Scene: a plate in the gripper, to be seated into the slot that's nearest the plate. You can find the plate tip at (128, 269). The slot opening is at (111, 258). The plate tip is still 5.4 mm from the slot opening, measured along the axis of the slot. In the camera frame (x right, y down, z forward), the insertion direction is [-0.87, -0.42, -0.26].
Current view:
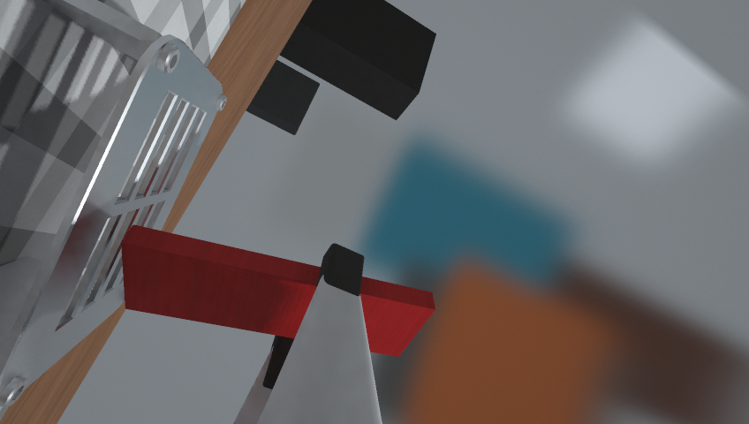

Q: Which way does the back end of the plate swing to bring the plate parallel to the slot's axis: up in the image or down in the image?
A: down

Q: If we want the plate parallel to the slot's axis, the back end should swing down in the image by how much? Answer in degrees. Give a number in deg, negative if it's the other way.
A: 9

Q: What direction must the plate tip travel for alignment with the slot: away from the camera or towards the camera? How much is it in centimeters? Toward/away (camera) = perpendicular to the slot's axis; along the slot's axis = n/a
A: away, 0.2 cm

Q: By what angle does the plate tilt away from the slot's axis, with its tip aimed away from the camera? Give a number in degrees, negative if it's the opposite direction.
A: 4

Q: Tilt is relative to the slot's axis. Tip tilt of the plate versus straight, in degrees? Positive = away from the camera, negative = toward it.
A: +4°

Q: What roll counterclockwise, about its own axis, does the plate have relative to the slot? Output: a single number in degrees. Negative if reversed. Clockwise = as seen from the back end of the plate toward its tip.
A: 33

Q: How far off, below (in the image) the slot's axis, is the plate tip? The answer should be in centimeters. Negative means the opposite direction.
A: 0.1
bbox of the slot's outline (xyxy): [82, 210, 138, 310]
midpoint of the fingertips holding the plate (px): (318, 292)
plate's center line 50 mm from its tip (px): (311, 305)
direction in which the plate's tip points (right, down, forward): [-0.94, -0.26, -0.24]
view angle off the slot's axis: 76 degrees
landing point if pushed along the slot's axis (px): (107, 261)
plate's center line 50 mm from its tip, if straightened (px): (301, 332)
